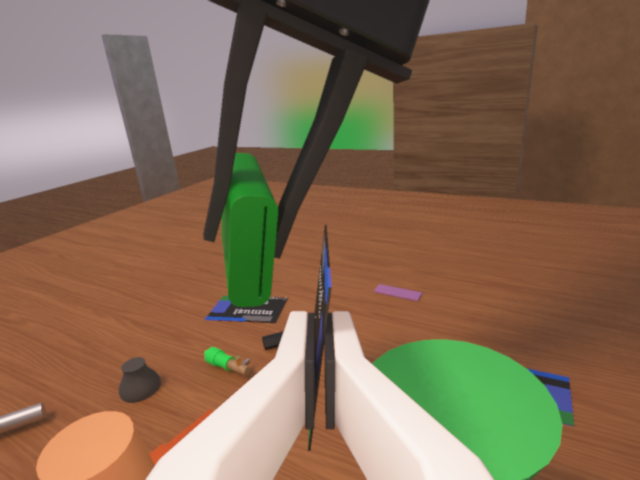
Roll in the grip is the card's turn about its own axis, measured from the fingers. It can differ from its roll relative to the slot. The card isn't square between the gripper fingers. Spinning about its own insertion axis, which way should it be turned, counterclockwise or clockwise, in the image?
counterclockwise
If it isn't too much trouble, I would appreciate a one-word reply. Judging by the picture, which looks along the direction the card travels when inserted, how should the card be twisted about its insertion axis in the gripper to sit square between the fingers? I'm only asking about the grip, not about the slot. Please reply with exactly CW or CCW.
CCW
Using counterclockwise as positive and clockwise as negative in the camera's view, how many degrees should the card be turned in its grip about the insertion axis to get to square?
+7°
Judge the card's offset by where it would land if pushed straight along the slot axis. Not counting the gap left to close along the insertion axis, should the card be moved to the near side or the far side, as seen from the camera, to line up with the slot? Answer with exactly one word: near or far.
near
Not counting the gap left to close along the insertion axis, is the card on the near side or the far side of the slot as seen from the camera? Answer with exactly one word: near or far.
far
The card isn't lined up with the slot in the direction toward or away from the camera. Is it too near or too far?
Too far
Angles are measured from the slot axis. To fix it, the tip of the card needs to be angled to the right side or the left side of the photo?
It needs to be angled to the left side.
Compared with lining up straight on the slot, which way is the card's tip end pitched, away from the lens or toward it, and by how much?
Away from the lens, 17°
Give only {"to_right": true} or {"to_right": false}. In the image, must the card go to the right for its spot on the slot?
{"to_right": false}
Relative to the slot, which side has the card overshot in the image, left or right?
Right
